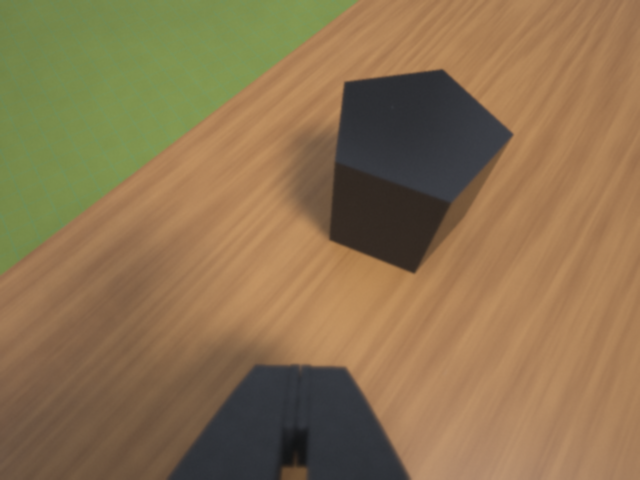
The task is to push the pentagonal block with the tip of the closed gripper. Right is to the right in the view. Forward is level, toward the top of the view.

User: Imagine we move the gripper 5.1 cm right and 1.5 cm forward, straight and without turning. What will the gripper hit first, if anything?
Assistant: Nothing
